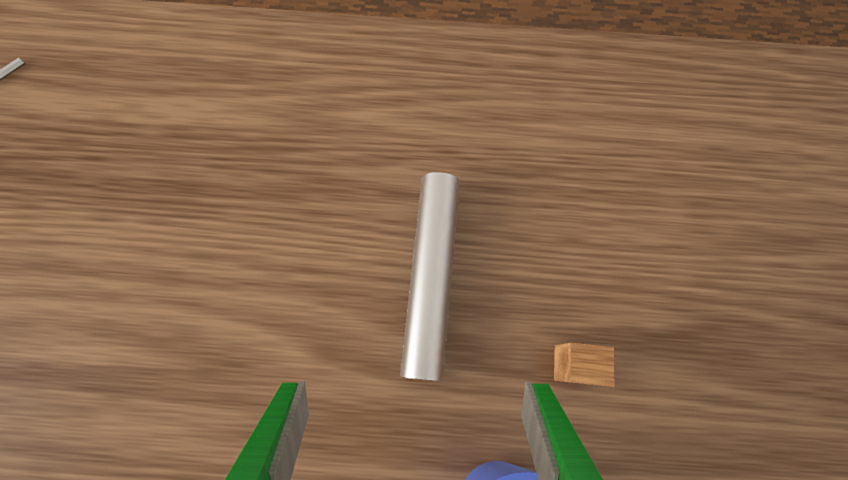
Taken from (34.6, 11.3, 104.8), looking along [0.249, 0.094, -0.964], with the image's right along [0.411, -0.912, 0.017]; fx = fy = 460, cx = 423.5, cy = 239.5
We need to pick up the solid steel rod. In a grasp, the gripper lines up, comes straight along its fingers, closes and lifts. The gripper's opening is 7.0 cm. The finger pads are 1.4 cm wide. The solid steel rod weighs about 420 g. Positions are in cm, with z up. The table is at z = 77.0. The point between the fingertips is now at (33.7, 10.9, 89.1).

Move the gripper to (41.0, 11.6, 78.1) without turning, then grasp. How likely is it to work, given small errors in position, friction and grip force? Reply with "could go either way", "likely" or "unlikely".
likely

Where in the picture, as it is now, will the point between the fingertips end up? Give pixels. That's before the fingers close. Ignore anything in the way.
(456, 262)

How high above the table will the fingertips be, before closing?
1.1 cm
